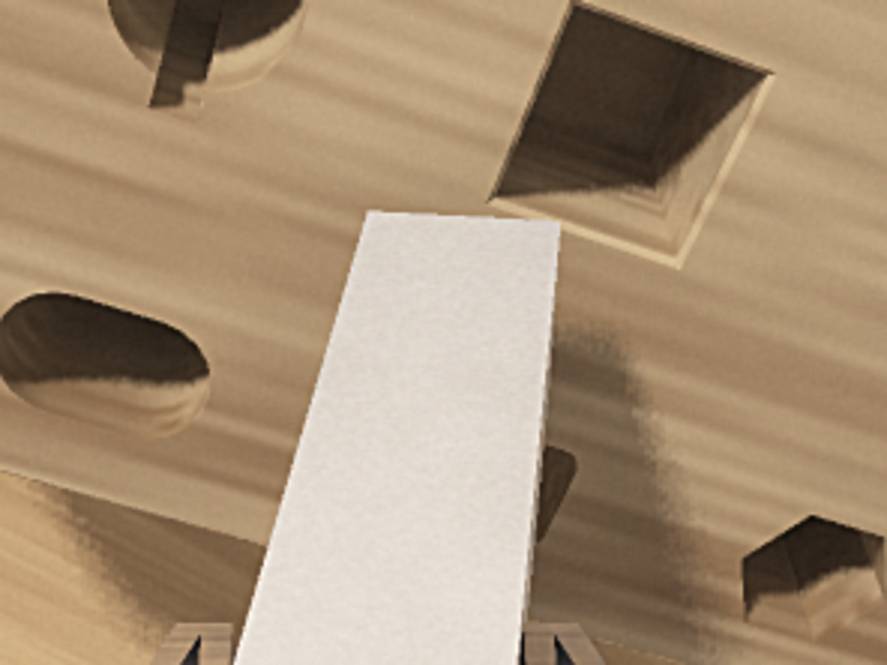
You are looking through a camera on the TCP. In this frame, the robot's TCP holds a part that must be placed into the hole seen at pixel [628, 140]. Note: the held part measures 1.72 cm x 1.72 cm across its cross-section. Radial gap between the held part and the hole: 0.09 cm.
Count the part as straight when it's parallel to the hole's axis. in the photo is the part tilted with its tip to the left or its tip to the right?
right

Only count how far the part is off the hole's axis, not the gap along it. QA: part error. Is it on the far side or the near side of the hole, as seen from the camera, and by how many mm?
Far side, 7 mm

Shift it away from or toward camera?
Toward

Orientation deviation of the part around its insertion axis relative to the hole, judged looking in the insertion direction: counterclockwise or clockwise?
counterclockwise

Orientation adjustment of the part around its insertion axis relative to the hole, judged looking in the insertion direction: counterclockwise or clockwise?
clockwise

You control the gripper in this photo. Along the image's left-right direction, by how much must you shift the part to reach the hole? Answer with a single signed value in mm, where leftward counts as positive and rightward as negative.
-17 mm

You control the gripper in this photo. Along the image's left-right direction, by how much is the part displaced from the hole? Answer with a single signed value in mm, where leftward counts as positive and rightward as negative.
+17 mm
